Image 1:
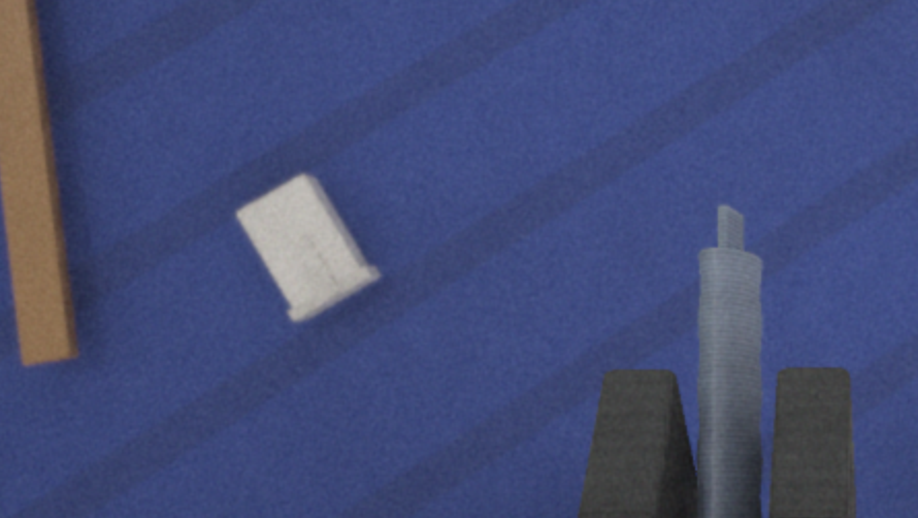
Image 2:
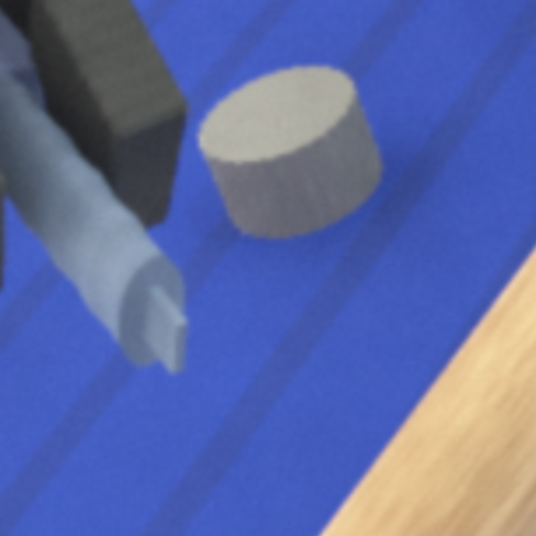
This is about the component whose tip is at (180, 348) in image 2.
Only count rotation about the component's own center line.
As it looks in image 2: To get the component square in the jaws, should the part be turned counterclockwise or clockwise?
counterclockwise
